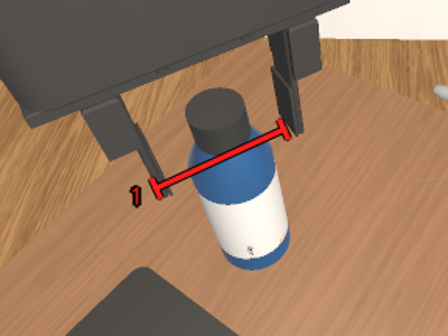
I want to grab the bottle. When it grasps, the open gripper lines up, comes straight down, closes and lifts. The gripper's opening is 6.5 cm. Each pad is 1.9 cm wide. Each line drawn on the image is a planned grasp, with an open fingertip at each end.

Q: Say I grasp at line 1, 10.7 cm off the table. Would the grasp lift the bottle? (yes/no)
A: no
